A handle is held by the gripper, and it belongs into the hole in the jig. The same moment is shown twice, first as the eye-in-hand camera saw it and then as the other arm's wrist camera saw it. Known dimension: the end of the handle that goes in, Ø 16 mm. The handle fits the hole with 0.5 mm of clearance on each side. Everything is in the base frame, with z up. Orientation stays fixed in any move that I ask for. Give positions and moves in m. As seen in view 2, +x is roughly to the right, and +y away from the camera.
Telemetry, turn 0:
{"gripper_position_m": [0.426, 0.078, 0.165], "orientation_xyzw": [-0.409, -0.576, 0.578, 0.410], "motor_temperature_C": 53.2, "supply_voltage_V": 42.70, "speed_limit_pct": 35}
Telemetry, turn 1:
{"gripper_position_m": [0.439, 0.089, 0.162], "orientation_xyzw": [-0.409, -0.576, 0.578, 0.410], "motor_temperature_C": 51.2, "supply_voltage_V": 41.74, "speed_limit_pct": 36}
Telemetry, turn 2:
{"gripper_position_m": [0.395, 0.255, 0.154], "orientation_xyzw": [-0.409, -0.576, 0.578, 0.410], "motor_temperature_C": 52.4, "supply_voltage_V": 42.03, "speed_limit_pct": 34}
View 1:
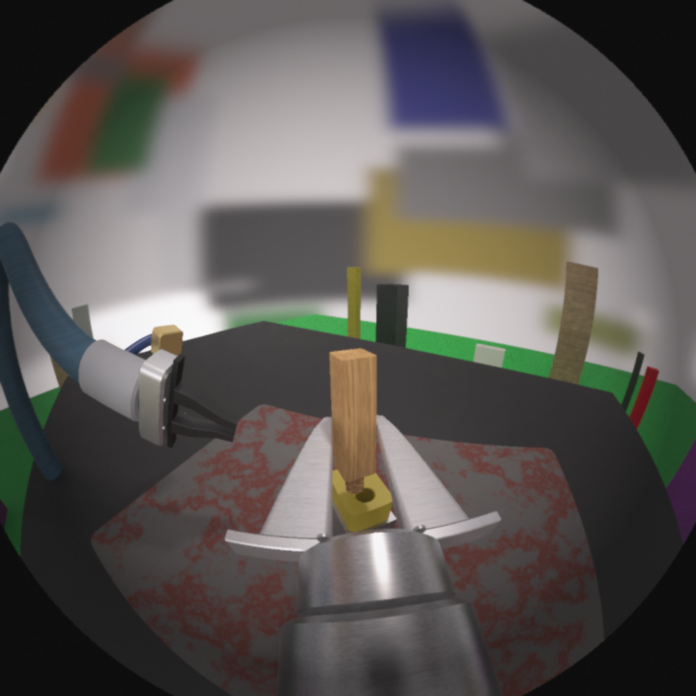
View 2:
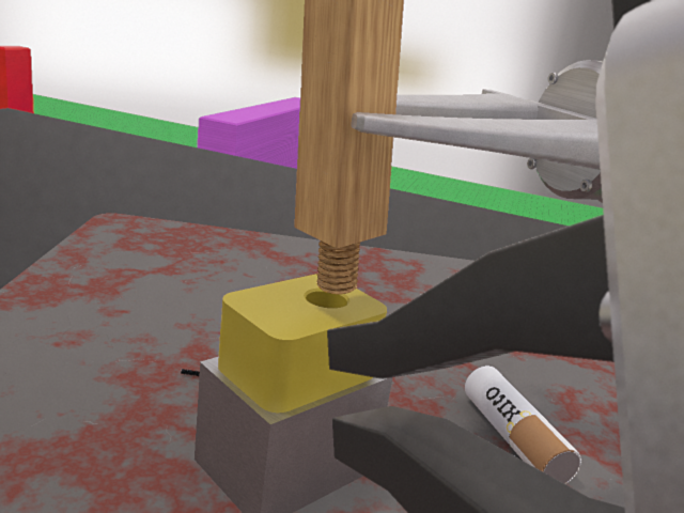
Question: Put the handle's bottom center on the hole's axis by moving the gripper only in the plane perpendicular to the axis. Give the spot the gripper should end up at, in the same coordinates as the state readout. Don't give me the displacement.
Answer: [0.393, 0.264, 0.154]

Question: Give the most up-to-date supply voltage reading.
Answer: 42.03 V
